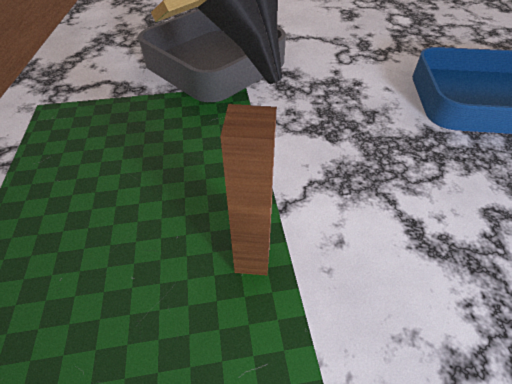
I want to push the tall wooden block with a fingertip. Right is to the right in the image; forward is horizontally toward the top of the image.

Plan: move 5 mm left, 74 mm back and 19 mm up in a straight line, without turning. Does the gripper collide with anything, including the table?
No.
